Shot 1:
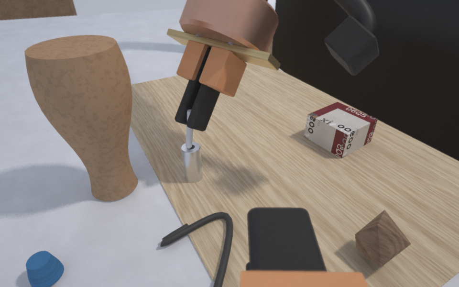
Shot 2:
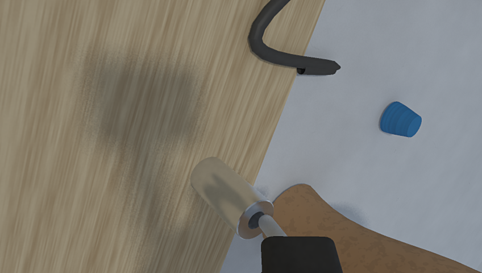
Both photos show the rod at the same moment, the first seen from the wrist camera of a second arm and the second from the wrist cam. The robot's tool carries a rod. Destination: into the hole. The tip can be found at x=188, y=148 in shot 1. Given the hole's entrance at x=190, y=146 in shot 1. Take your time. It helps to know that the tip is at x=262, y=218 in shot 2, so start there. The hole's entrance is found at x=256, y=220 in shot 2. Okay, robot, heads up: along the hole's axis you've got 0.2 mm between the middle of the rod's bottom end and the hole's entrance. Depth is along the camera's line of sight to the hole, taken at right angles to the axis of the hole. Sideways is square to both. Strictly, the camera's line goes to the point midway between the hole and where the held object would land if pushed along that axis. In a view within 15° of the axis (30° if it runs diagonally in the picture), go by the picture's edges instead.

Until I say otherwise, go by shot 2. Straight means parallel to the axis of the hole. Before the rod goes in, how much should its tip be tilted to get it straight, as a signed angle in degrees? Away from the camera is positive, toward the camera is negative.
-7°

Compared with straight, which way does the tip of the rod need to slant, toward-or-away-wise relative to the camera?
Toward the camera

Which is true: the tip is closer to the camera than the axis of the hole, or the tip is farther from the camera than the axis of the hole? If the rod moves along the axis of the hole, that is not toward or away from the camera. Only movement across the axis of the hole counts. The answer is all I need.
farther

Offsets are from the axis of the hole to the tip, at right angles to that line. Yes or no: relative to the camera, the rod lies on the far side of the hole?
Yes

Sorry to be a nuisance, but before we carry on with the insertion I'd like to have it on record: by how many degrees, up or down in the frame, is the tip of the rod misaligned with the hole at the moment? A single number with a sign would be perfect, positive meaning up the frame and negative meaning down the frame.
+7°

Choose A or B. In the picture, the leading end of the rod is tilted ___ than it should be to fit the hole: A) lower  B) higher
B

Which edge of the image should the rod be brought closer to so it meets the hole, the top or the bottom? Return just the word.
bottom

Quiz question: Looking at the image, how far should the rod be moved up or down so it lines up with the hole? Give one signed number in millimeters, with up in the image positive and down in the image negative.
-2.2 mm
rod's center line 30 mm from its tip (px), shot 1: x=190, y=117
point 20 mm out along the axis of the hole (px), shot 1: x=188, y=127
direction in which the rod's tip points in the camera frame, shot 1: [-0.12, 0.88, 0.46]
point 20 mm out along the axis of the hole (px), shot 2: x=293, y=255
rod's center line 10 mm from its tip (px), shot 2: x=276, y=235
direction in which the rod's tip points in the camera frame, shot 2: [-0.43, -0.43, 0.79]
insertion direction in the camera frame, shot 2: [-0.57, -0.41, 0.71]
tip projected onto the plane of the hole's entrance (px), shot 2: x=262, y=217
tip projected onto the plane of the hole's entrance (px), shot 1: x=188, y=148

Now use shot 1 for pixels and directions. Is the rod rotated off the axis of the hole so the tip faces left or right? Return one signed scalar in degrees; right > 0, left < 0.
-8
